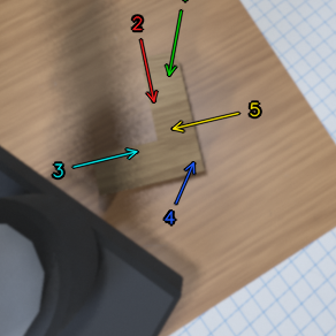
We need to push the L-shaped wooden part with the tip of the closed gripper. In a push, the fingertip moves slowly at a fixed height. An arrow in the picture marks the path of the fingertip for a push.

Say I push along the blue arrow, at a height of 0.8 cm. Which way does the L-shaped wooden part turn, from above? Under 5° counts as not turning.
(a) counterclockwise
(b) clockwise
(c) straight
a
